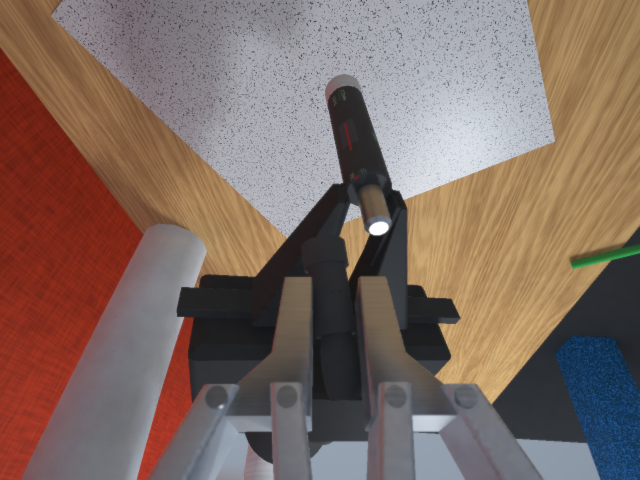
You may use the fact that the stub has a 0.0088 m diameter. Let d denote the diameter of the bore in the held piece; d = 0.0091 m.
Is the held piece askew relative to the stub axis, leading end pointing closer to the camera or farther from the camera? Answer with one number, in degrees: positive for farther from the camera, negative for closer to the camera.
-17.8
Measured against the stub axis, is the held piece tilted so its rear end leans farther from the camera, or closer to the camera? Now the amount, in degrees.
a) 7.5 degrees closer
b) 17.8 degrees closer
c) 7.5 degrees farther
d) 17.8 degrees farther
d
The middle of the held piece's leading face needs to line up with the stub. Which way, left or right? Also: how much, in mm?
Right, 18.2 mm
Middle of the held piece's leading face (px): (322, 243)
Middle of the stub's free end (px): (378, 228)
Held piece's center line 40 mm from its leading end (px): (343, 378)
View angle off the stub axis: 50.2 degrees
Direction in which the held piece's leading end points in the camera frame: [-0.13, -0.92, 0.37]
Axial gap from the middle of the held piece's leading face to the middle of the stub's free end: 2.4 mm
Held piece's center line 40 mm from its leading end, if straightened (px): (338, 370)
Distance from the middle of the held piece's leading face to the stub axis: 18.2 mm
